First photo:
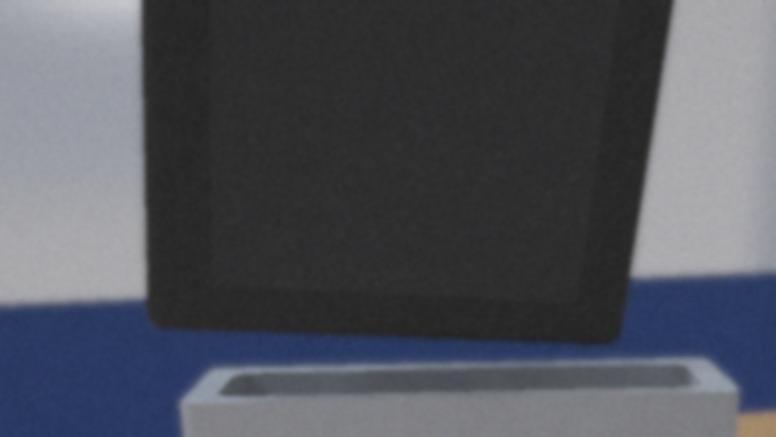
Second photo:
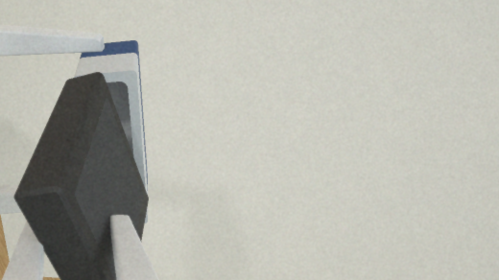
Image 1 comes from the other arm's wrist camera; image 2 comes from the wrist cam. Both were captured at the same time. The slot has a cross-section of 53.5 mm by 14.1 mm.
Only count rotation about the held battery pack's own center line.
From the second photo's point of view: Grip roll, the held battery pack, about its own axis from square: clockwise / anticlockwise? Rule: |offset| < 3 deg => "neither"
anticlockwise
